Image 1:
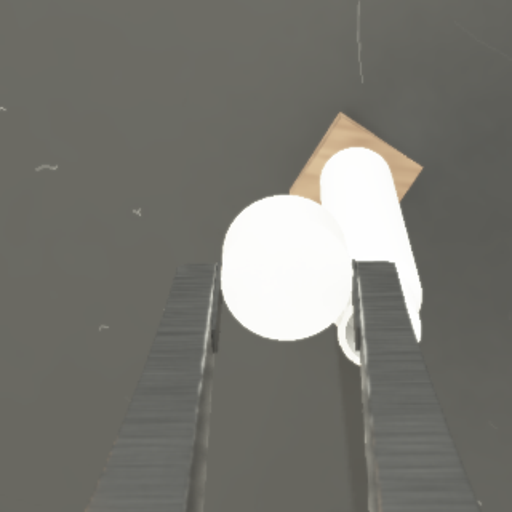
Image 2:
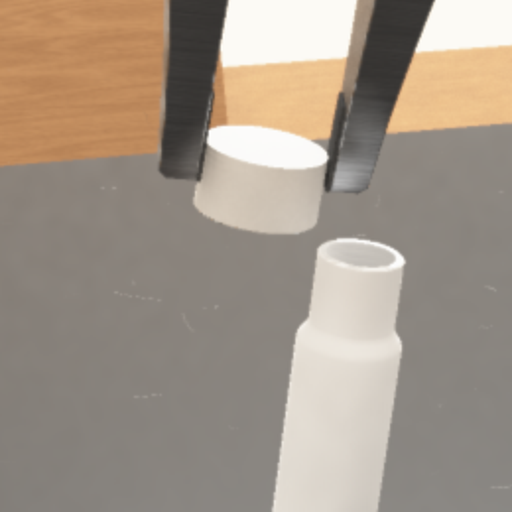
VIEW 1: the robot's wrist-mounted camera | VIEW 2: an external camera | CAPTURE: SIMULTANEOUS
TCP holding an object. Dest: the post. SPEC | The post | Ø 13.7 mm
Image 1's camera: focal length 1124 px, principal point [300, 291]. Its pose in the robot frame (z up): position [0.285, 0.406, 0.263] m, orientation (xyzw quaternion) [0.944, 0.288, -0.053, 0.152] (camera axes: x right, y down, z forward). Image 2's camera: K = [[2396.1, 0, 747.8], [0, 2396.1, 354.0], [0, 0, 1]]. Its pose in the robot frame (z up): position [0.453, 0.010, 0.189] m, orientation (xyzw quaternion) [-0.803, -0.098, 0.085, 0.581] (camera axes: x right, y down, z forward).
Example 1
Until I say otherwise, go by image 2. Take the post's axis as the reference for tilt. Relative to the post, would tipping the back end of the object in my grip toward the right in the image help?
No
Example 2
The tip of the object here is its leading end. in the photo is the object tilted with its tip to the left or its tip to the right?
left
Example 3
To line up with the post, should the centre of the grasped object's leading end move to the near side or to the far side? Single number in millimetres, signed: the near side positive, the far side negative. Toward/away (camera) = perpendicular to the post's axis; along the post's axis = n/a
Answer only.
11.1
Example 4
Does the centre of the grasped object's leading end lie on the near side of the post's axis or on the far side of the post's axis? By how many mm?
far side, 11.1 mm
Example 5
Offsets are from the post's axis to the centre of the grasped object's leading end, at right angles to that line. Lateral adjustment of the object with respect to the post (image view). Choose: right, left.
Right
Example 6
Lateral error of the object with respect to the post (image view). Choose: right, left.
Left
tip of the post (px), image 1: [379, 332]
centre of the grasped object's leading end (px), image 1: [285, 254]
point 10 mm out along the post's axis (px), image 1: [383, 358]
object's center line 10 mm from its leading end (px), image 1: [287, 276]
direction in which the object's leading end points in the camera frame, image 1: [-0.04, -0.37, 0.93]
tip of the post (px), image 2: [361, 254]
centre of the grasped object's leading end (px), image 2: [255, 212]
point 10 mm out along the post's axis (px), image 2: [369, 195]
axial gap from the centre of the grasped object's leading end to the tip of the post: 0.6 mm
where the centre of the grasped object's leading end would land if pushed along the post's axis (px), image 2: [254, 215]
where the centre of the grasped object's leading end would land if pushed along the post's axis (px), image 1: [285, 253]
